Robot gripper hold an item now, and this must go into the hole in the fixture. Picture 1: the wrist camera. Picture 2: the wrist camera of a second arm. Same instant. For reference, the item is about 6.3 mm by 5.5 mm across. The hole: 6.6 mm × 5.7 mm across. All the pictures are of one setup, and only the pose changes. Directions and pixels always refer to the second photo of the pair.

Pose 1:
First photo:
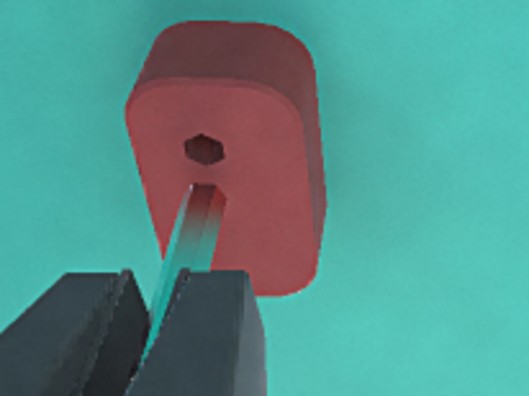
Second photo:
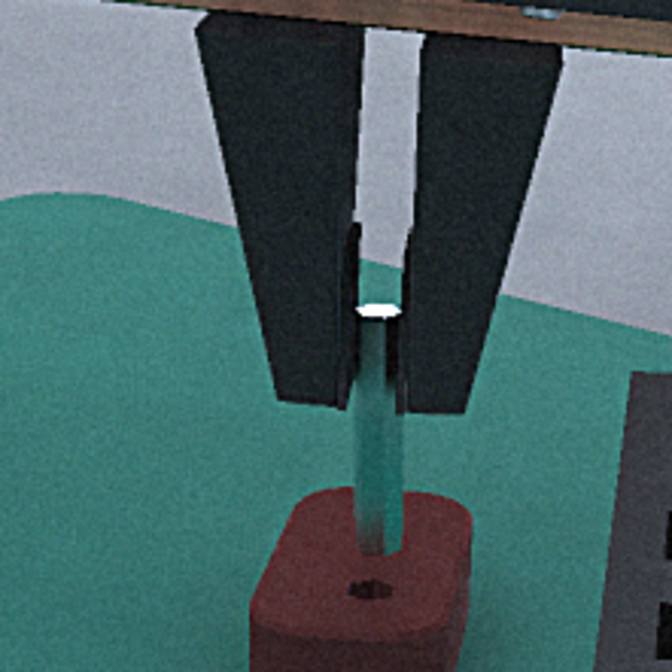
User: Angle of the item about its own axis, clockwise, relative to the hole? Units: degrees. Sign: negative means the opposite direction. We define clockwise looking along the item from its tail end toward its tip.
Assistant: -24

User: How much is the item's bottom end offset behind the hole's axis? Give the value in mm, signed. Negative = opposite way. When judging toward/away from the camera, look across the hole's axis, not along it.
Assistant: 6.4

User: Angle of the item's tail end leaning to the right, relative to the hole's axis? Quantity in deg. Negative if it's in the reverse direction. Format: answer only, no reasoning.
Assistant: -1

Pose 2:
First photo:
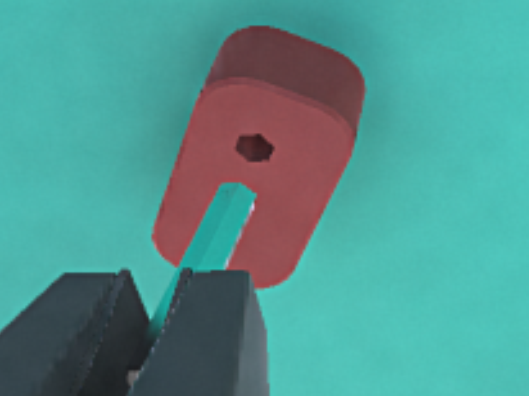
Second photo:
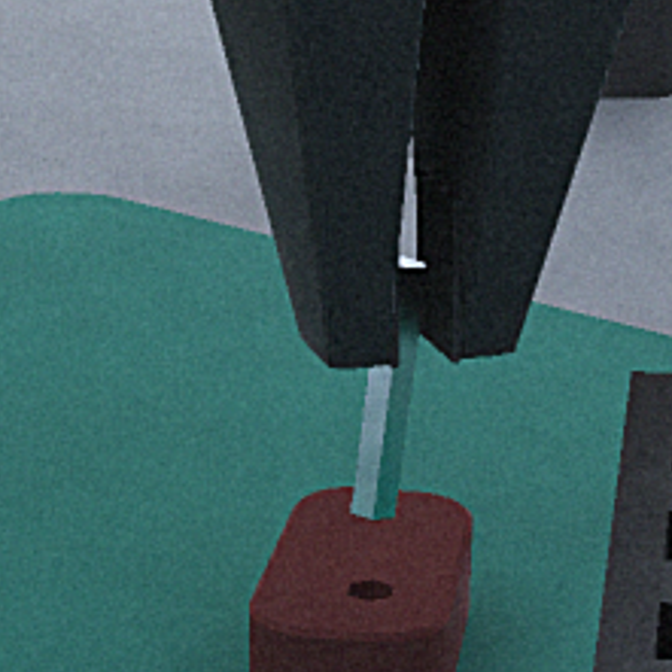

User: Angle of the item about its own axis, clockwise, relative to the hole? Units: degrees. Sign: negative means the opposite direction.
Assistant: -7

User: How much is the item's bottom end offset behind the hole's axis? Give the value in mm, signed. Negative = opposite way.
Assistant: -0.1

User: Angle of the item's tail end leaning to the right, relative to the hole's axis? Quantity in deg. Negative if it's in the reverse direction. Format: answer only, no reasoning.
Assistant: 6

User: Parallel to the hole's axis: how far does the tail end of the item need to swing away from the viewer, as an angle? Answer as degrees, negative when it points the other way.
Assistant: -4

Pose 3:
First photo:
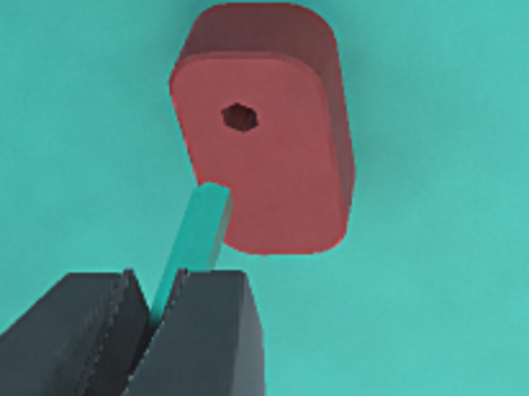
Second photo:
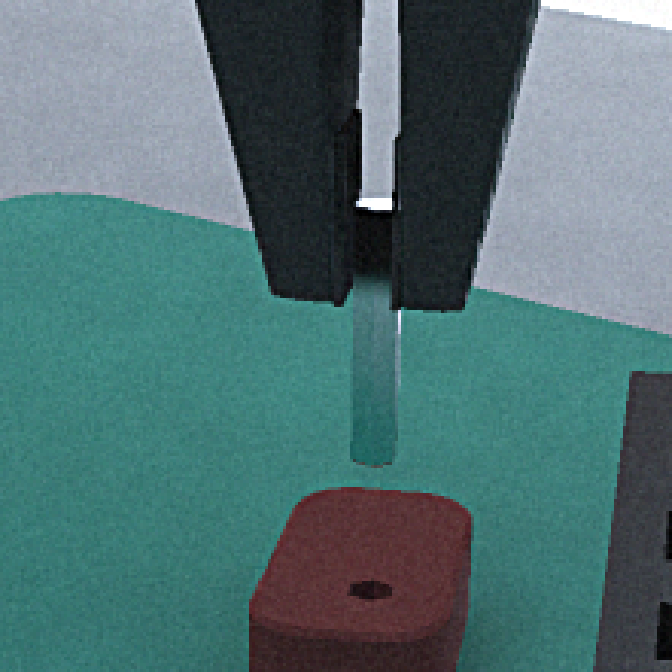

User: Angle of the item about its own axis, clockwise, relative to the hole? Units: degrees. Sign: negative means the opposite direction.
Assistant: 0

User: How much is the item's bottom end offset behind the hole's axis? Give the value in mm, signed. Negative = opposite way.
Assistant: 0.0

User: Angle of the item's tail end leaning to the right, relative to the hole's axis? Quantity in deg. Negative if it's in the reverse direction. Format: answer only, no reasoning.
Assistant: 0

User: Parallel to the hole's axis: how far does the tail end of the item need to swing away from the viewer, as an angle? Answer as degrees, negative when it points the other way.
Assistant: 0

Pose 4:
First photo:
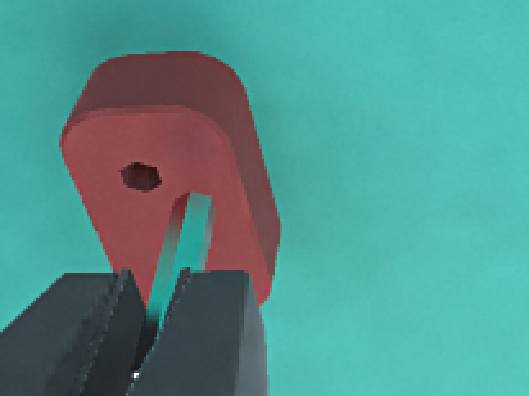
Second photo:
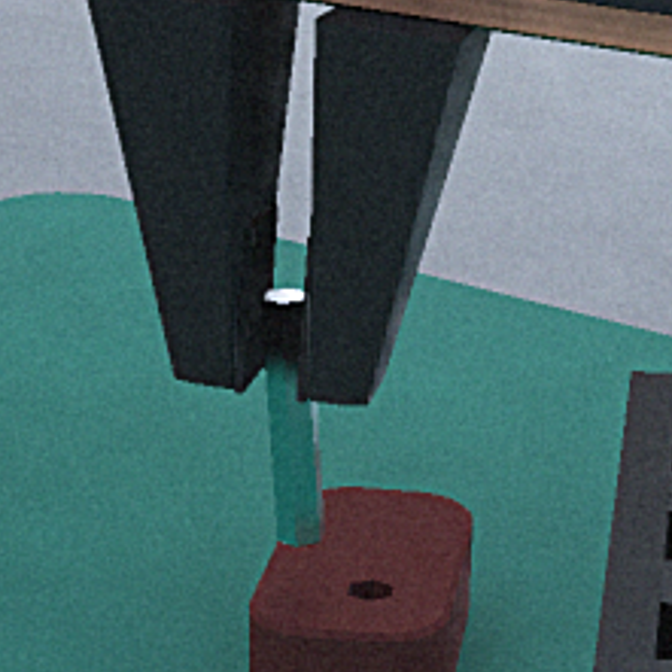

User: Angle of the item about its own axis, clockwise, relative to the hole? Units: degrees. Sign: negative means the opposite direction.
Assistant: 2

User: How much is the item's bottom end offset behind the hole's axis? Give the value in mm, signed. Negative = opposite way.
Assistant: 2.8

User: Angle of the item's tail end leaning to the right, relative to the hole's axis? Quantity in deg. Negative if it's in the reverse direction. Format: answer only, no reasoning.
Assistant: -4

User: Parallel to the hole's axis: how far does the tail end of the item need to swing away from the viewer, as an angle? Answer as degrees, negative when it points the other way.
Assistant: 2

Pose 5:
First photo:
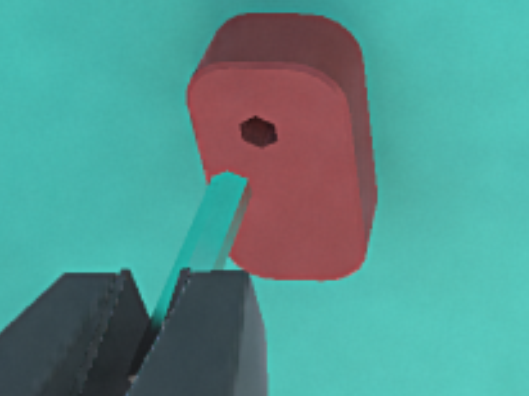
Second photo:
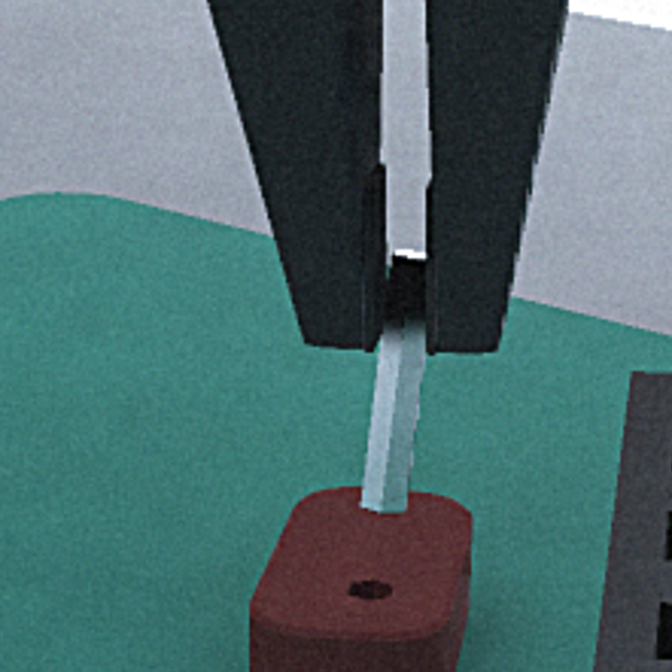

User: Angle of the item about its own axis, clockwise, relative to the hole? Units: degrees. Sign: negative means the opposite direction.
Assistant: 0

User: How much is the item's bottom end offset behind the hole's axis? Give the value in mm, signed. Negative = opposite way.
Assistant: 0.8

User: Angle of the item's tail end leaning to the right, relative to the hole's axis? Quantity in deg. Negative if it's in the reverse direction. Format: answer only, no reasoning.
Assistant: 5

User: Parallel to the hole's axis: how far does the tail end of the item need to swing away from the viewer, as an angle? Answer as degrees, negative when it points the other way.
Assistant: -8
